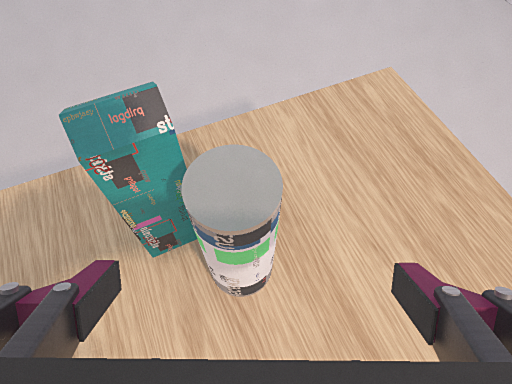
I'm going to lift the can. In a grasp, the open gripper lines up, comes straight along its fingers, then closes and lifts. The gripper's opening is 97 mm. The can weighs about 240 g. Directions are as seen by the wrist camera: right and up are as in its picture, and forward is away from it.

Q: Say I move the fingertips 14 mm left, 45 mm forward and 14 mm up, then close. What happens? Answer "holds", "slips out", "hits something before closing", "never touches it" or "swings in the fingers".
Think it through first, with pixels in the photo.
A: Open fingertips: (128, 223) and (326, 224)
Their height above the table: 135 mm
Way in: clear.
The fingers overlap it by 2 mm from their tips.
They meet a corner or a slope.
That's too steep for friction to hold.
Answer: slips out
